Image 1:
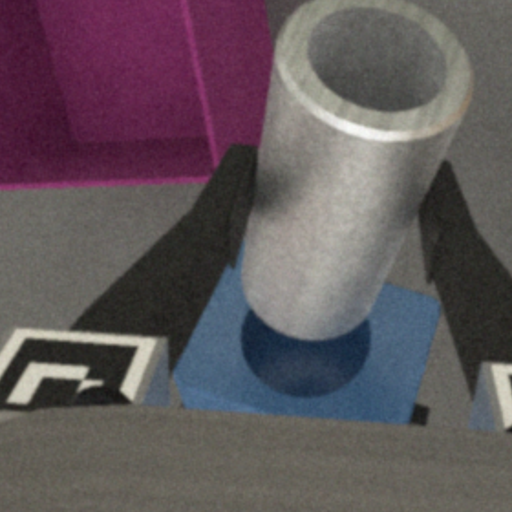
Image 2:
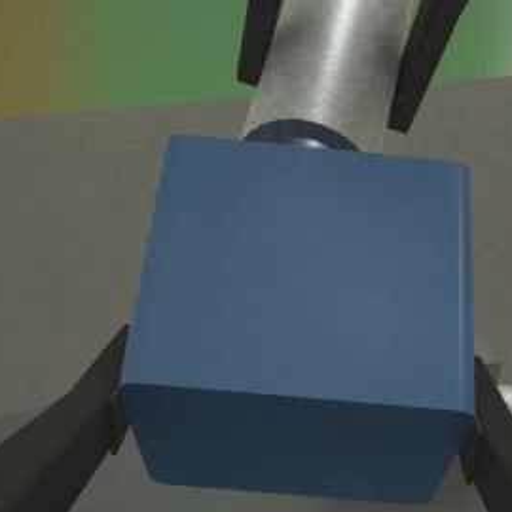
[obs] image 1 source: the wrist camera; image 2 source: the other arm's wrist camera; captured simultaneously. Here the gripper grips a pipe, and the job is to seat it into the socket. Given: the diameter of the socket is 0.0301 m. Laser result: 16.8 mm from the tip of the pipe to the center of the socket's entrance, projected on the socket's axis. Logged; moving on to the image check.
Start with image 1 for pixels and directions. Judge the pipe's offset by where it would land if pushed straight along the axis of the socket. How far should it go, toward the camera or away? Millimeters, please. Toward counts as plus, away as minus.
+5.9 mm
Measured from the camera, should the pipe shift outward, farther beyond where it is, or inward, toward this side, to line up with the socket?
Inward
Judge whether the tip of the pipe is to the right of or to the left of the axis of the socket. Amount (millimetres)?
right, 0.5 mm
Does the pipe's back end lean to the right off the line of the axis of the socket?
yes
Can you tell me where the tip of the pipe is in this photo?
[310, 277]
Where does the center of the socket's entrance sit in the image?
[306, 335]
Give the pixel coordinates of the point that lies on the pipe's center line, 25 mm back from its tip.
[330, 212]
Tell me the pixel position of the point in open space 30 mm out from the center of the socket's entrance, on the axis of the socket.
[307, 271]
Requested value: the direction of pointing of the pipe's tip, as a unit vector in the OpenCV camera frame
[-0.19, 0.51, 0.84]
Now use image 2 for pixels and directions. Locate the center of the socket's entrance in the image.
[305, 224]
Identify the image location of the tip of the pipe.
[303, 178]
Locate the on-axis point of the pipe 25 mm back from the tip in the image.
[325, 98]
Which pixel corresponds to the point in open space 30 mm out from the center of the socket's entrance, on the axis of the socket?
[315, 110]
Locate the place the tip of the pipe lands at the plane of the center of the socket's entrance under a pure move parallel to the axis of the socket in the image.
[297, 243]
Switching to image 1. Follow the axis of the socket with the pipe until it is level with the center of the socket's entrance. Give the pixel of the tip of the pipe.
[309, 312]
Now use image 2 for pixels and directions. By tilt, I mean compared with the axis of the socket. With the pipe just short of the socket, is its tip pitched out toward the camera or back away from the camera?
Out toward the camera
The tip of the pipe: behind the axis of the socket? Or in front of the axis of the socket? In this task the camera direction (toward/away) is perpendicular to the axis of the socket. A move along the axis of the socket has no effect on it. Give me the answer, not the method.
behind
